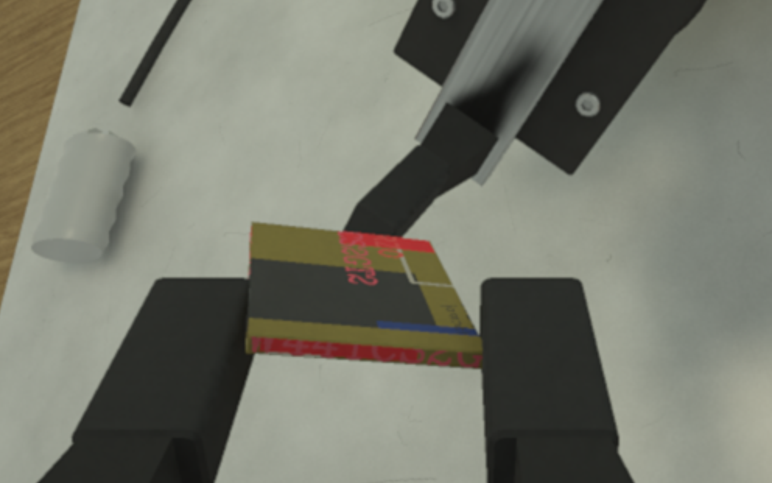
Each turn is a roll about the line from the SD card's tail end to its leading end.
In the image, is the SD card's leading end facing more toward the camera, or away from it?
Away
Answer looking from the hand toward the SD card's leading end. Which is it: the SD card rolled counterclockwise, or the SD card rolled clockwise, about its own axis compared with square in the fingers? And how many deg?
Clockwise, 11.1°
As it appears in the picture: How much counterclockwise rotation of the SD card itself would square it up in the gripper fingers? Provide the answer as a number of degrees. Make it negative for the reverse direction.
+11.1
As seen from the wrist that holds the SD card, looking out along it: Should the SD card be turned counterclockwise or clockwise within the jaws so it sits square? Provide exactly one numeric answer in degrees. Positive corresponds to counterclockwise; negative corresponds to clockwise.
+11.1
